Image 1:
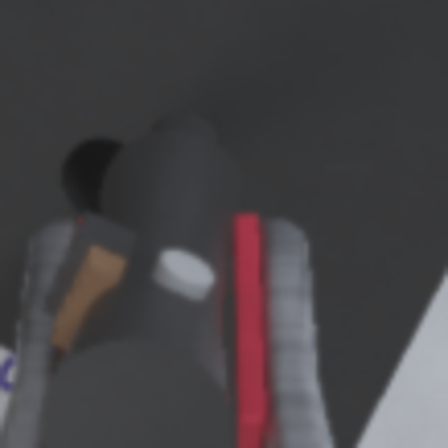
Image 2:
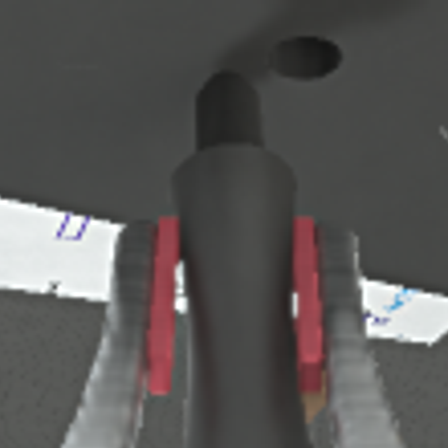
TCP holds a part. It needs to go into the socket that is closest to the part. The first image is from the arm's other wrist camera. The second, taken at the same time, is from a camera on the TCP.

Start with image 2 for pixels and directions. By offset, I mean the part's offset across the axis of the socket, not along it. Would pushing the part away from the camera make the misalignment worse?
Yes
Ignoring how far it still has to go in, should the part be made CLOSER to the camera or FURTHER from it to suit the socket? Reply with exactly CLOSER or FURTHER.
CLOSER
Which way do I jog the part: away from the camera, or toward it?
toward
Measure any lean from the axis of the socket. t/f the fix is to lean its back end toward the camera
false
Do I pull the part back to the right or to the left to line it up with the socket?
right
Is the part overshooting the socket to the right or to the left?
left
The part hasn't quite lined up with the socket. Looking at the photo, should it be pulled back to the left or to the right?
It should be pulled back to the right.
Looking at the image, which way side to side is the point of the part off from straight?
Left
